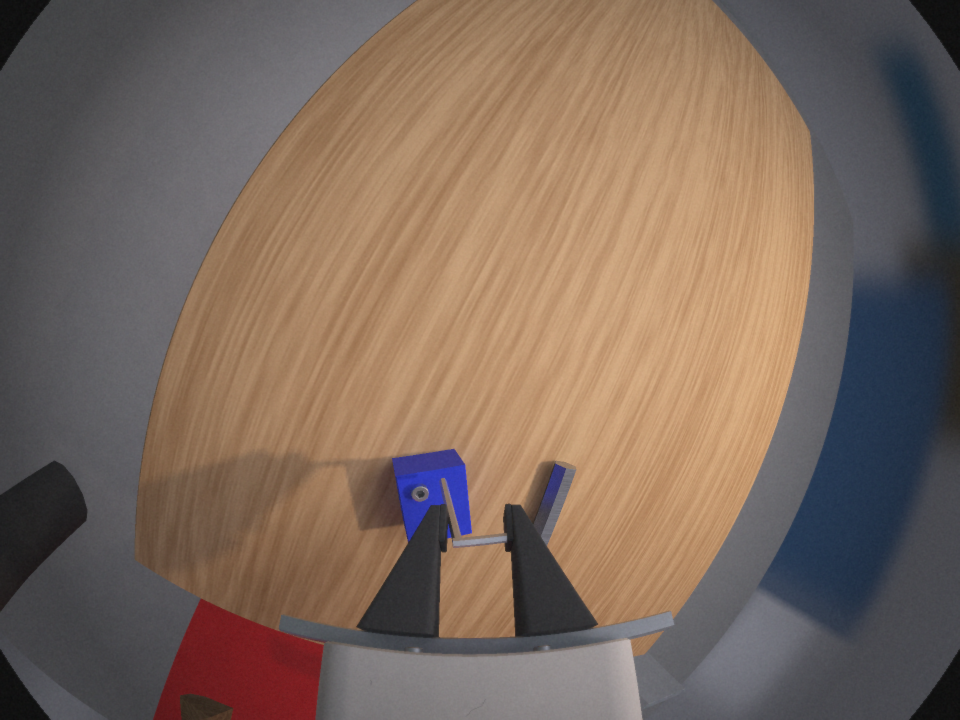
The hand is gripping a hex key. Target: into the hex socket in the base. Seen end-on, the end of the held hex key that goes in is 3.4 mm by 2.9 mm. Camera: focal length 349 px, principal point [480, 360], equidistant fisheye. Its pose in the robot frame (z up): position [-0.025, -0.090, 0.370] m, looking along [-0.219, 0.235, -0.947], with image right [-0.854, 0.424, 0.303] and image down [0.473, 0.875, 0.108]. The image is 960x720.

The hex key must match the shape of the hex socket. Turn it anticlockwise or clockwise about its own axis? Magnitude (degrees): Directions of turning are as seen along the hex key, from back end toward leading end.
Unclear from this view: probably between 13 deg clockwise and 24 deg anticlockwise. I'd look again from closer, or from another side.

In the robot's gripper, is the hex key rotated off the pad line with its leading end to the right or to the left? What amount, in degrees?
10 deg left

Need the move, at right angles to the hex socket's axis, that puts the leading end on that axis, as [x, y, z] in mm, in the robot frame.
[12.7, 3.9, 0.0]

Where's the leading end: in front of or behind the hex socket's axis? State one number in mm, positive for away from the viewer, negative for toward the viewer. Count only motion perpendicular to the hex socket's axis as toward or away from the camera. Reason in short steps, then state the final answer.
Leading end at [442, 480], hex socket at [420, 494]
Gap along the axis ≈ 6.2 mm
Pushed straight in, it lands at [439, 475]
Its miss has a component of 11.4 px toward the viewer
Scale that way ≈ 1.89 px/mm
Offset = 11.4 / 1.89 = 6.0 mm
Final answer: -6.0

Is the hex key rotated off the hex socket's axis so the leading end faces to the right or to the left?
Right

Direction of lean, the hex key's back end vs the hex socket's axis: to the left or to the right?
Left

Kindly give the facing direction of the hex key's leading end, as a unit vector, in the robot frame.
[-0.10, 0.04, -0.99]

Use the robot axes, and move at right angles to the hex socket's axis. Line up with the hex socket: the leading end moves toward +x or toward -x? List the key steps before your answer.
Move to the right ≈ -11.8 mm, along [-0.98, 0.17, 0.00]
Move away from the viewer ≈ 6.0 mm, along [0.17, 0.98, 0.00]
x: -11.8 × -0.98 + 6.0 × 0.17 = 12.6 mm
Final answer: +x

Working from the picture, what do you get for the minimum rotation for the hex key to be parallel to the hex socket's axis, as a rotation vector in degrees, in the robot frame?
[-2, -6, 0]
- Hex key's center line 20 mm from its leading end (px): [448, 503]
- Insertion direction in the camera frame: [-0.30, -0.11, 0.95]
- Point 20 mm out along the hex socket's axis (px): [427, 516]
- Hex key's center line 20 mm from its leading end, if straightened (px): [453, 502]
